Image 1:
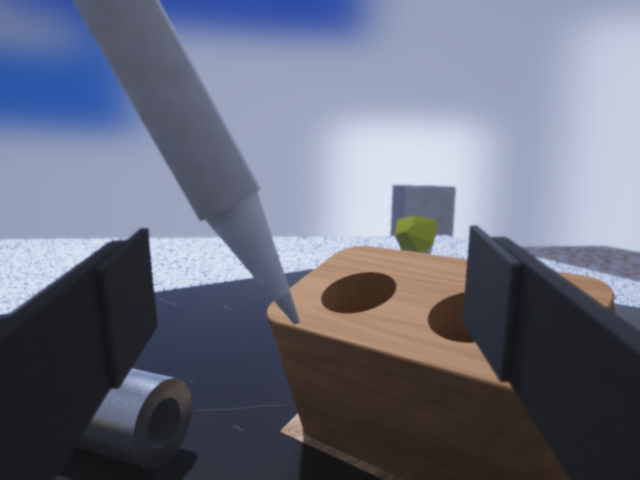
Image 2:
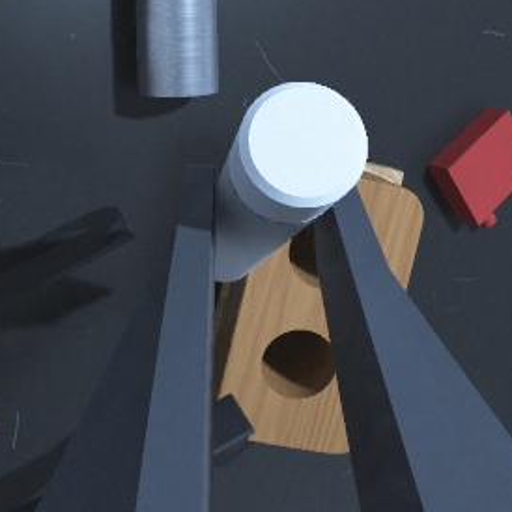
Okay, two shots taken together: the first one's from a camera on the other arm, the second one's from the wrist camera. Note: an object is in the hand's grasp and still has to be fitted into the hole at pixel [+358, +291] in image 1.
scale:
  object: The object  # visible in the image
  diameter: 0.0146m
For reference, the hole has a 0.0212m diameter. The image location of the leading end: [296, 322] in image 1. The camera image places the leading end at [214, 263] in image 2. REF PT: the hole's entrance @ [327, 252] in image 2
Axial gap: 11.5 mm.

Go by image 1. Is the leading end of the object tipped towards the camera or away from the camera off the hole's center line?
Towards
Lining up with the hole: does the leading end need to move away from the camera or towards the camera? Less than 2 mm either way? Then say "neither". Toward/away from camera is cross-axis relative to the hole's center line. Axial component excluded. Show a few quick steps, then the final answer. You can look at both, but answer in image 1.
Image 1: leading end at [296, 322], hole at [358, 291]
Image 2: leading end at [214, 263], hole at [327, 252]
Let g be the gap along the axis, d the offset away from image 1's camera, and s the offset to the right in image 1
s ≈ -16.5 mm
In image 1 it looks -3.7 mm out along the axis: 0.87 g + 0.5 d + 0.03 s = -3.7
In image 2 it looks -24.7 mm across the axis (right is positive): 1.0 d - 0.09 s = -24.7
Solving: g = 11.4 mm, d = -26.2 mm
Final answer: Away
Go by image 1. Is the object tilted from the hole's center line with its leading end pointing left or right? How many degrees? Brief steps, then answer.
Leading end at [296, 322]
50 mm back along its center line: [182, 118]
If it were straight, that would be at [231, 100]
The difference has a component of 59.2 px left
At about 5.15 px/mm, that's 59.2 / 5.15 = 11.5 mm
Its tail end leans asin(11.5 / 50) = 13° that way, so its leading end points right
Final answer: Right, 13°
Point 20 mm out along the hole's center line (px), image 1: [343, 226]
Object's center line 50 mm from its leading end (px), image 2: [233, 239]
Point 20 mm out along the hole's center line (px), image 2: [339, 267]
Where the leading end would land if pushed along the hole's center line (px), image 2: [213, 255]
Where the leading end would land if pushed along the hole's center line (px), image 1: [309, 364]
